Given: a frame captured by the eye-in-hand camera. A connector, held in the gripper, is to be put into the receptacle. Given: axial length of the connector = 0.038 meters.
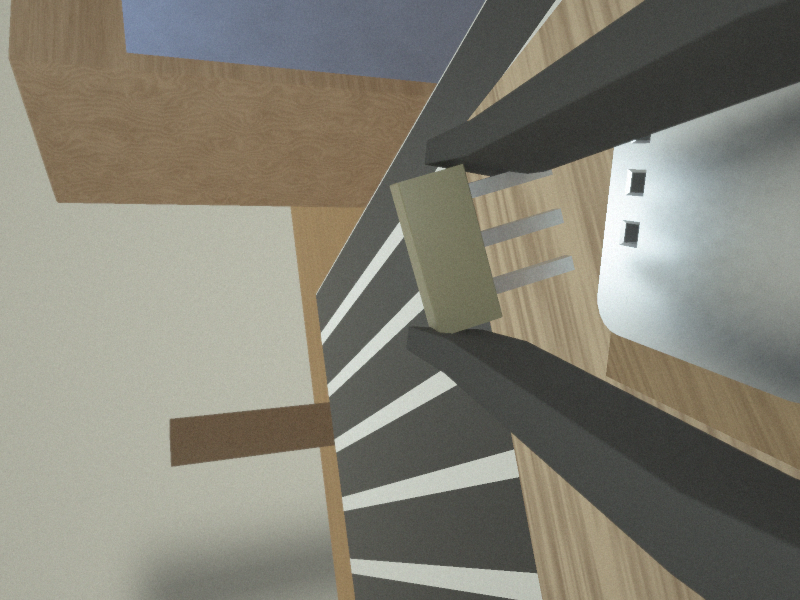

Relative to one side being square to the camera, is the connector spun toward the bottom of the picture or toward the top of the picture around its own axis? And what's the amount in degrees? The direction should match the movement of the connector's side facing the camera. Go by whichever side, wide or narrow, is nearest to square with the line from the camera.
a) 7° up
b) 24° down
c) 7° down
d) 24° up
c
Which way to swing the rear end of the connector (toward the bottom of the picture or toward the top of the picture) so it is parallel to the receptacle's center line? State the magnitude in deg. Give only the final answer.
up, 17°
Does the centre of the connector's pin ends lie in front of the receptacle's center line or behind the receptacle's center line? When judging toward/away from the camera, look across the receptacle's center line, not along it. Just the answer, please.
behind
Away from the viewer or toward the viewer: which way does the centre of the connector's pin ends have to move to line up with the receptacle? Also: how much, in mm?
toward, 11 mm
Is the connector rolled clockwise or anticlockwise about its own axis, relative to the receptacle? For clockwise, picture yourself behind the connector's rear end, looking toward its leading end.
anticlockwise
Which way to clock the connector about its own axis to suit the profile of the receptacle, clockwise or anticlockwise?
clockwise
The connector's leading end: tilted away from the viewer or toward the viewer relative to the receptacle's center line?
toward
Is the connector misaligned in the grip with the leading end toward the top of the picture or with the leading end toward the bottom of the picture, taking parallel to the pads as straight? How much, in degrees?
up, 22°
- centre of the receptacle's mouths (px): (635, 182)
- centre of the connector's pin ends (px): (559, 215)
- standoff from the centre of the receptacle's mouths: 12 mm
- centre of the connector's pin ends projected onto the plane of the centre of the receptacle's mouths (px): (600, 216)
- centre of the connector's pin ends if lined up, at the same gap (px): (592, 180)
